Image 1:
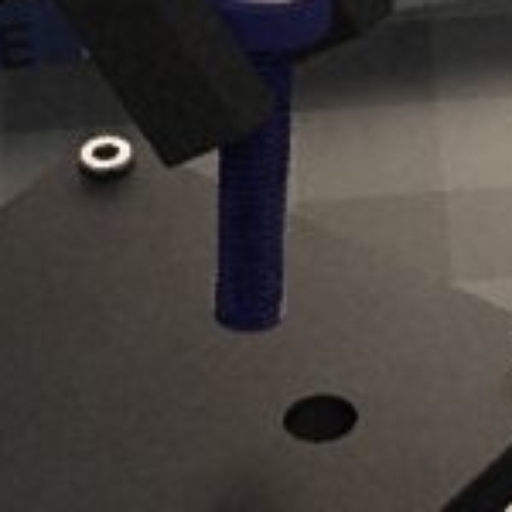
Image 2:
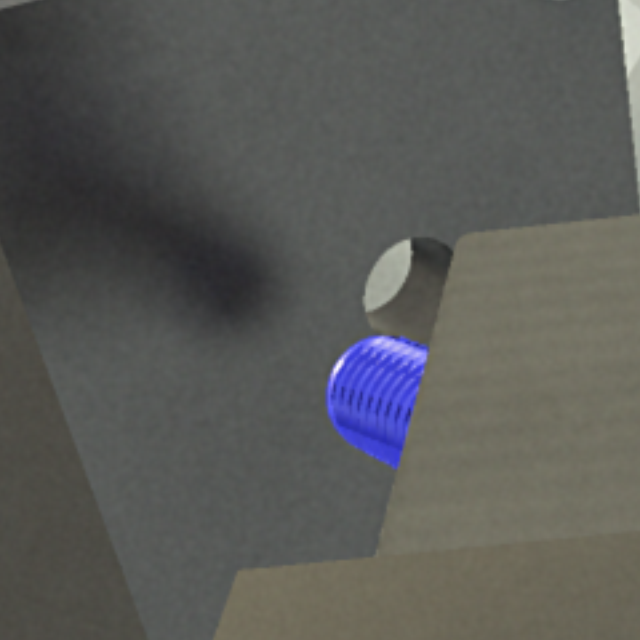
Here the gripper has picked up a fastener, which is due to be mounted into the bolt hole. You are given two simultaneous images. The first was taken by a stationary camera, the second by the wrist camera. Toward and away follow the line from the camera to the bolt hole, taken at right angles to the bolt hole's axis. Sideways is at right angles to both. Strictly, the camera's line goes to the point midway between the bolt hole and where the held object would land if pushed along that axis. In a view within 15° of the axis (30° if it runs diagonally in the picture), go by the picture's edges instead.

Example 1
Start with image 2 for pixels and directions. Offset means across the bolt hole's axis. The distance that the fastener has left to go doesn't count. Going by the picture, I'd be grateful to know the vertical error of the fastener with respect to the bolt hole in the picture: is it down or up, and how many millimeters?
Down, 7 mm

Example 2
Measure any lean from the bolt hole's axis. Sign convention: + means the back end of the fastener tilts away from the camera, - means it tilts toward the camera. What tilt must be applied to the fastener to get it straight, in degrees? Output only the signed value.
+7

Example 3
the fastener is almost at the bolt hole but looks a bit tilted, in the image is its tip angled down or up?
its tip is angled down.

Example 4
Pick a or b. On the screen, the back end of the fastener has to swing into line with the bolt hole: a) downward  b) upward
a

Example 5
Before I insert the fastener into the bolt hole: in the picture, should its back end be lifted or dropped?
Dropped

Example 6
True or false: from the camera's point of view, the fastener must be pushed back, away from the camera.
True

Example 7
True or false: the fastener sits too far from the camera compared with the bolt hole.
False
